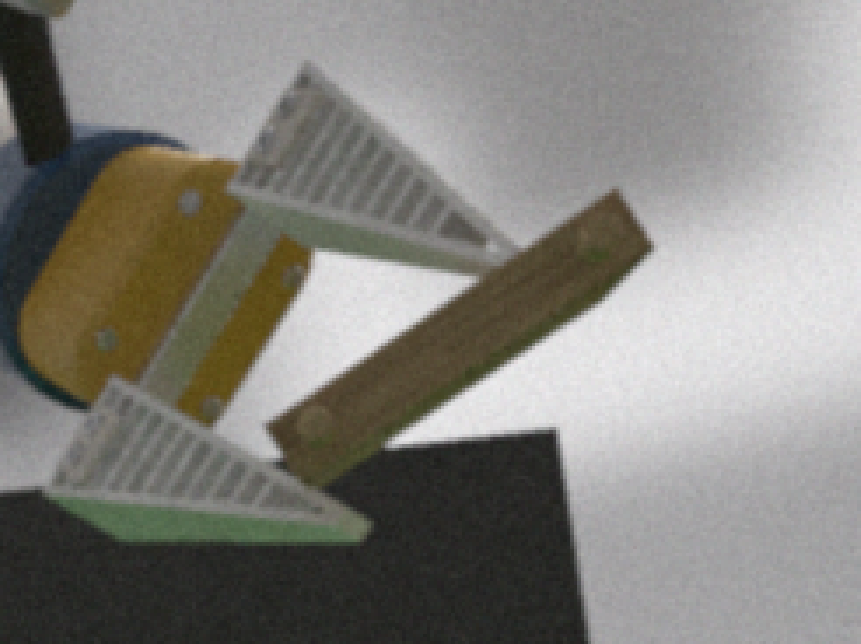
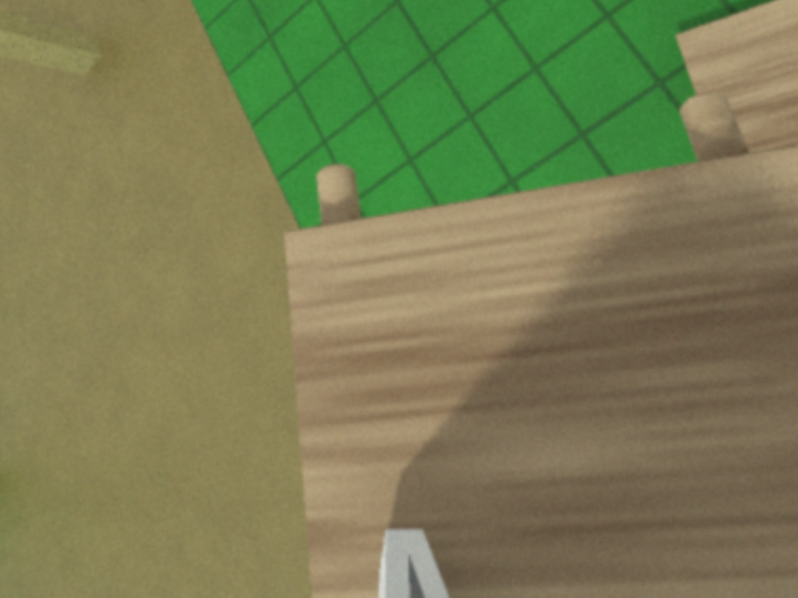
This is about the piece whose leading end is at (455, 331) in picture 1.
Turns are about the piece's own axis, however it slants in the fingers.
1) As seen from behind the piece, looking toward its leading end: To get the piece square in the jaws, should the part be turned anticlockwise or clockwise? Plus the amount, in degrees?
Clockwise, 25 degrees
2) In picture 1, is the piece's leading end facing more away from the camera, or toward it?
Toward
